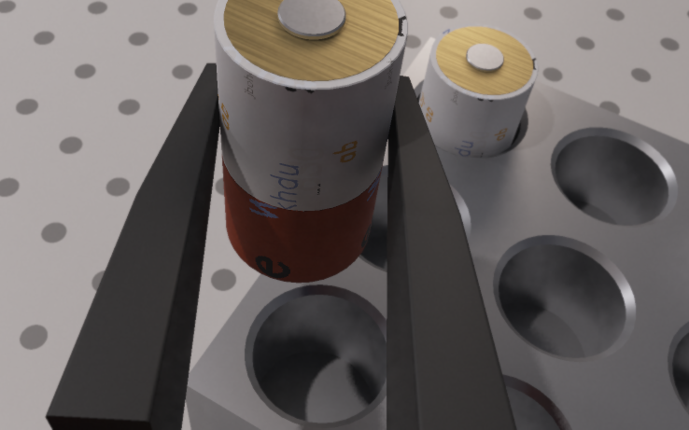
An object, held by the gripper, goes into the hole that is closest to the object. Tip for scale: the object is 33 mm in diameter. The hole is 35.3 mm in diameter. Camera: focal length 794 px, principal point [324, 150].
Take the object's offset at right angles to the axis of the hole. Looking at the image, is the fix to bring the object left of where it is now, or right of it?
The fix is to bring it right.

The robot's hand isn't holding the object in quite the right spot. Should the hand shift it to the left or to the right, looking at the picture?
It should shift it to the right.

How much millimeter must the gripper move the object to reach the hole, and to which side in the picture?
8.6 mm to the right

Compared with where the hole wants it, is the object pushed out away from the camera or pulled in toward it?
Pushed out

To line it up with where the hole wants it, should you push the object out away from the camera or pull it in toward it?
Pull in

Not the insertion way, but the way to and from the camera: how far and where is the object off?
13.1 mm too far from the camera
